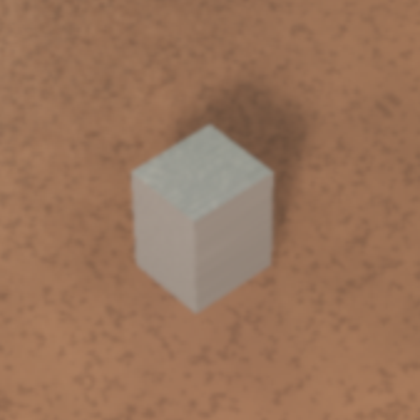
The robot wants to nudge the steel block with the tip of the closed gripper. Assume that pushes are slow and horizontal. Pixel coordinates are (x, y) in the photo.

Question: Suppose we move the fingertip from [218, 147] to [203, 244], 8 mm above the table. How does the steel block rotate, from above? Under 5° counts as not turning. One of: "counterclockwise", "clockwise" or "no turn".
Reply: no turn

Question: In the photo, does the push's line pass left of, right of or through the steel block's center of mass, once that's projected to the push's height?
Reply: Through it

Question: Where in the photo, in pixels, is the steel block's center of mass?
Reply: [203, 219]
